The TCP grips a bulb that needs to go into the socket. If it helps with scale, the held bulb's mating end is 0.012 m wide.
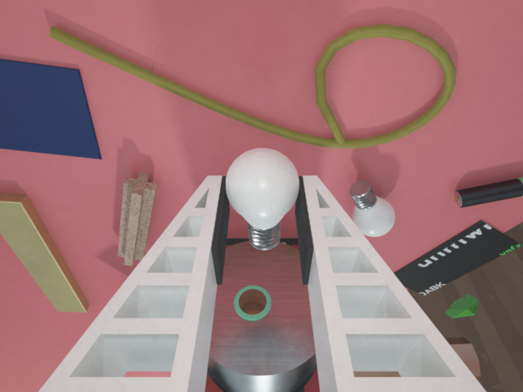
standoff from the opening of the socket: 38.6 mm
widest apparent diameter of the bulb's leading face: 31 px
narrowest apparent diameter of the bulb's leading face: 23 px
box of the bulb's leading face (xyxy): [249, 227, 279, 250]
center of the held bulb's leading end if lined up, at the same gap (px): x=250, y=249
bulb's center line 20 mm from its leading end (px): x=263, y=199
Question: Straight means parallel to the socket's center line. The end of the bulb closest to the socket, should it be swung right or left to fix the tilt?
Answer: It should be swung left.
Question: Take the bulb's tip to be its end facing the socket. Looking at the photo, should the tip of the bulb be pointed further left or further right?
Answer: It should be pointed further left.
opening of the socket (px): x=252, y=301
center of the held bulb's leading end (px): x=264, y=238
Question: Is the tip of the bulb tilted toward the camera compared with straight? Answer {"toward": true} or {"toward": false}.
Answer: {"toward": true}
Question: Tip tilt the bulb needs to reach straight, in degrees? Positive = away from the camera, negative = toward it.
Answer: +2°
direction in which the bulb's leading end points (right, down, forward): [0.03, 0.74, 0.68]
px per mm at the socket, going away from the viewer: 2.1
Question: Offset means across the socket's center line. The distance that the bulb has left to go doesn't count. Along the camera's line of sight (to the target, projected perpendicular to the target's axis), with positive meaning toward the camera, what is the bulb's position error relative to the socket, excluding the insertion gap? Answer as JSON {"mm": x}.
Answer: {"mm": -4.7}
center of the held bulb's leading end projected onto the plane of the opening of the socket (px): x=264, y=291
